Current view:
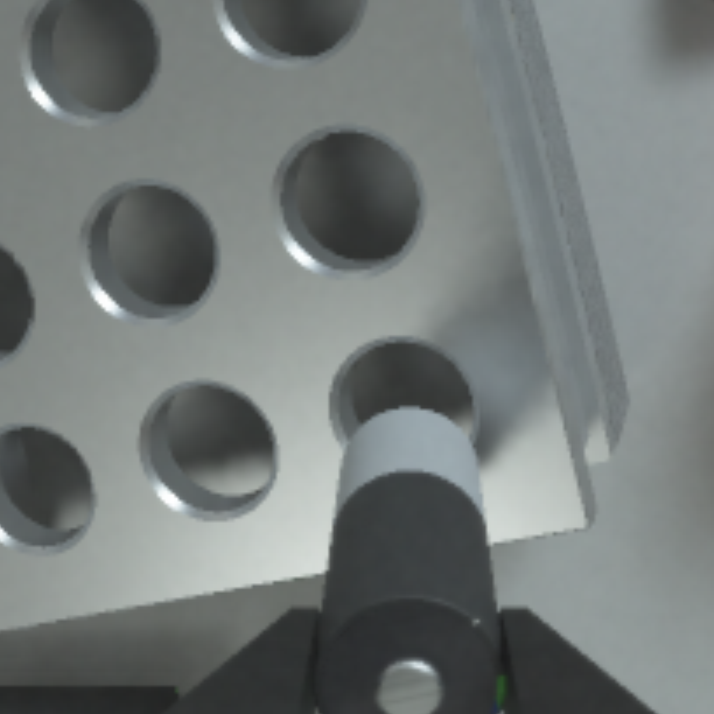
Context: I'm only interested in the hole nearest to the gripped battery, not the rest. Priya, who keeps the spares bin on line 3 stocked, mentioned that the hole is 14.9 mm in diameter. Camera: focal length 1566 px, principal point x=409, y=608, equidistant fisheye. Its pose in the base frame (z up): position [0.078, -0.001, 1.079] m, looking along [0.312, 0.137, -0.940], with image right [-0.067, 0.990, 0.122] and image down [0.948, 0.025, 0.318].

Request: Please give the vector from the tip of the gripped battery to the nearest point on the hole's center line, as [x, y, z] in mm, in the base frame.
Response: [-4.3, -2.4, -0.3]
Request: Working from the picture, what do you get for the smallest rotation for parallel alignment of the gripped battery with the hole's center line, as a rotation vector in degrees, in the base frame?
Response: [12, 1, -1]
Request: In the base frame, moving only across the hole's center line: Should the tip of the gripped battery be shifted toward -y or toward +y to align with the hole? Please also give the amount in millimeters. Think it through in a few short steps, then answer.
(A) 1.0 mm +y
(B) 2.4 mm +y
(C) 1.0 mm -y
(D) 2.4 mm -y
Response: Move to the right ≈ -2.2 mm, along [-0.05, 0.95, 0.32]
Move toward the bottom of the picture ≈ -4.5 mm, along [0.99, 0.08, -0.09]
y: -2.2 × 0.95 + -4.5 × 0.08 = -2.4 mm
=> D
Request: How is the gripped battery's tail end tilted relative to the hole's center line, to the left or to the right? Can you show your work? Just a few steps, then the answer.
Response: Tip at x=409, y=473
50 mm back along its center line: x=409, y=686
If it were straight, that would be at x=271, y=685
The difference has a component of 135.7 px to the right
At about 13.19 px/mm, that's 135.7 / 13.19 = 10.3 mm
Its tail end leans asin(10.3 / 50) = 12° that way, so its tip points to the left
=> Right
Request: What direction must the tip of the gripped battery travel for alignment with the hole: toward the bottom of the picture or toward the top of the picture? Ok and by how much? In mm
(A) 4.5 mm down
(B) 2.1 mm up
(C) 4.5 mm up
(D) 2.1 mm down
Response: C
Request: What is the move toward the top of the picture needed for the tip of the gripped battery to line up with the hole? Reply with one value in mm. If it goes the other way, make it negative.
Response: 4.5
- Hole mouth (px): x=403, y=411
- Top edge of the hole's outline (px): x=403, y=343
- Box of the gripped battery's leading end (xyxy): [340, 407, 478, 537]
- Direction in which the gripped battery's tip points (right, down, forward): [0.00, -0.39, 0.92]
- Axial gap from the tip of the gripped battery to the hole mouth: 7.2 mm
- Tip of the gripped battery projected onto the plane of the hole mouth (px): x=423, y=452
